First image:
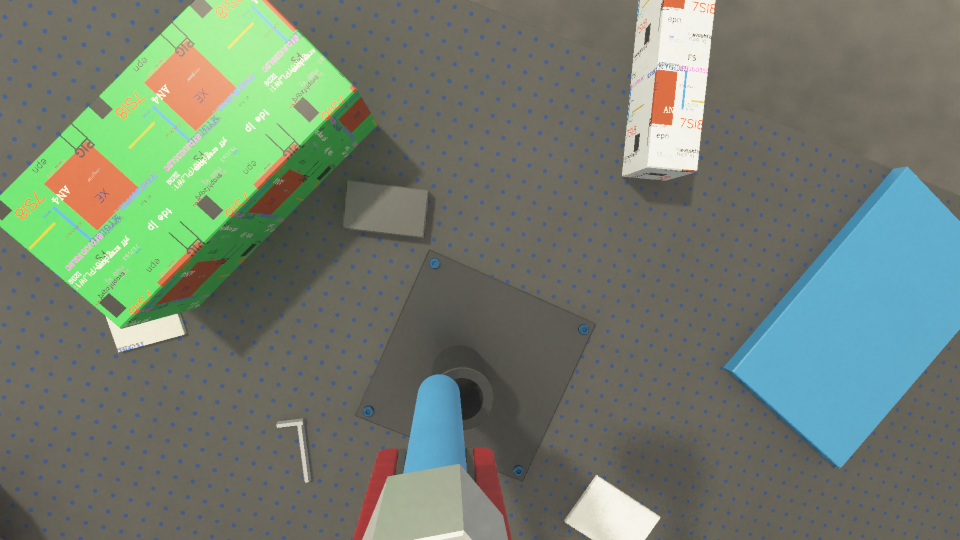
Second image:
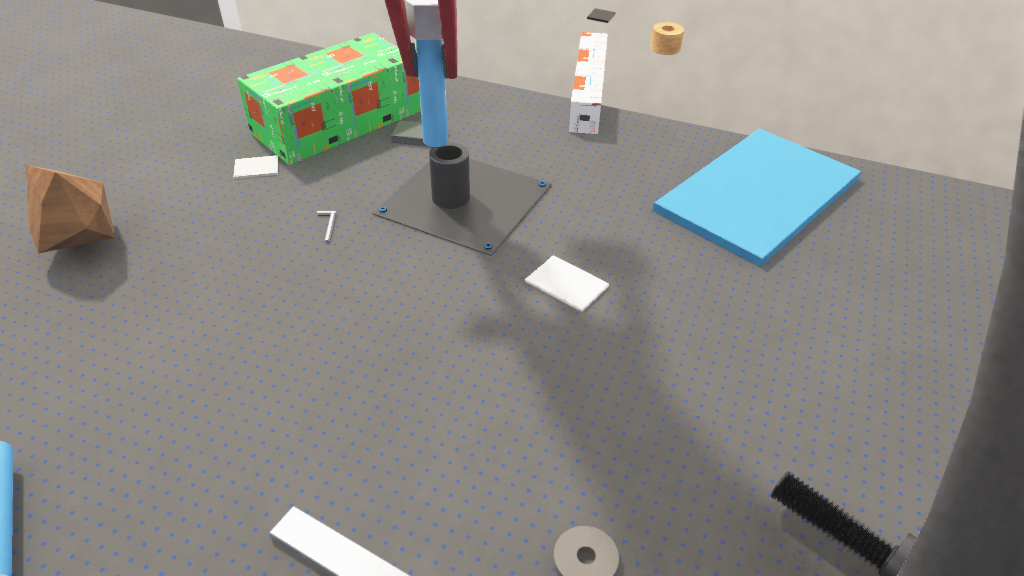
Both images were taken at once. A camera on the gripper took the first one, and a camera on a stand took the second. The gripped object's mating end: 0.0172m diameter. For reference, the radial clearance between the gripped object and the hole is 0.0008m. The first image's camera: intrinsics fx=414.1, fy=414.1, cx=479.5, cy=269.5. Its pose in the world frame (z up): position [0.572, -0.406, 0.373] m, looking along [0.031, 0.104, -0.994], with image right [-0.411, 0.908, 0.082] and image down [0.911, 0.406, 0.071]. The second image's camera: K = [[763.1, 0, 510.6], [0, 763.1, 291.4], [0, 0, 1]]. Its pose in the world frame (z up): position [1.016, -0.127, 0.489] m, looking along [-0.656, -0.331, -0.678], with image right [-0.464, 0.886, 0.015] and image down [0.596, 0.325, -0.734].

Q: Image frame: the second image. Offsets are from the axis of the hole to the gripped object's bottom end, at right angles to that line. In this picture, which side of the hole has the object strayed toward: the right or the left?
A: It has strayed toward the left.

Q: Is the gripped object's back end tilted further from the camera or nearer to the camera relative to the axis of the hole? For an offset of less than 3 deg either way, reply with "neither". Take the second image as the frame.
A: neither

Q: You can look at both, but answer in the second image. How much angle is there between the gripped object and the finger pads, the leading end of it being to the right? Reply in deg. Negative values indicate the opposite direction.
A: 0

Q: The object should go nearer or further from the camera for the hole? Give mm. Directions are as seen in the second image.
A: Nearer, 6.1 mm.

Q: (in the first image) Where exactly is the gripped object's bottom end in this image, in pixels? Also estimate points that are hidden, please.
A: (438, 393)

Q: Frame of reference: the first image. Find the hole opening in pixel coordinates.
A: (461, 399)

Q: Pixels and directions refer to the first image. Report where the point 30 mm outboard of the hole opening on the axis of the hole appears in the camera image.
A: (464, 431)

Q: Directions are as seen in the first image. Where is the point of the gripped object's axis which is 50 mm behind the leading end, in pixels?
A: (436, 455)

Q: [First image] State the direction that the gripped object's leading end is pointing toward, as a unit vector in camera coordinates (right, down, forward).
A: [-0.08, -0.07, 0.99]

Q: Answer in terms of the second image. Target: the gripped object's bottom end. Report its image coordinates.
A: (435, 143)

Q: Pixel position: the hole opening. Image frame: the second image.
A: (448, 152)

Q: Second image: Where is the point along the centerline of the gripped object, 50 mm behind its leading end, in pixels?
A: (431, 76)

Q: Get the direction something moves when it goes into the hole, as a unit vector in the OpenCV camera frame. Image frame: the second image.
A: [-0.02, 0.73, 0.68]

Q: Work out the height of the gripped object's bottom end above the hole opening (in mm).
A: 4.3 mm

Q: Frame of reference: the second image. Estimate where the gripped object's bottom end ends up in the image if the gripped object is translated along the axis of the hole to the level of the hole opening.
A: (436, 148)

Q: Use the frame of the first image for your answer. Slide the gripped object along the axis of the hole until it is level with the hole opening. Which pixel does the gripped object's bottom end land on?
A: (439, 389)
